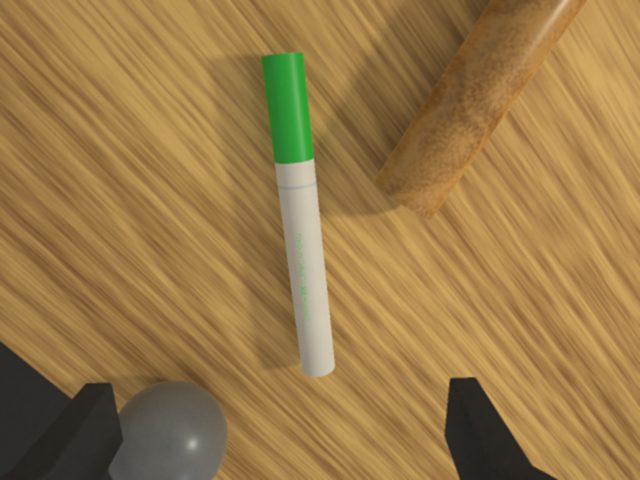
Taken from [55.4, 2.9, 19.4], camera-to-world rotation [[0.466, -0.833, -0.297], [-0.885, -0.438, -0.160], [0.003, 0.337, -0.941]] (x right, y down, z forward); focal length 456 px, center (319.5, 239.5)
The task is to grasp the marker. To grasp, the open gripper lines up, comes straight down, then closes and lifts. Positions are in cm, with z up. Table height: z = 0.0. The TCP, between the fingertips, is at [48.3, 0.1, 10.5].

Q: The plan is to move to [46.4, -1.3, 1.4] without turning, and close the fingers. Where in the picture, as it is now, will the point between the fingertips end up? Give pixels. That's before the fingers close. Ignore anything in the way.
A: [307, 313]

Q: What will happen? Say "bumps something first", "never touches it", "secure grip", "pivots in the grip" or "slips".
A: slips
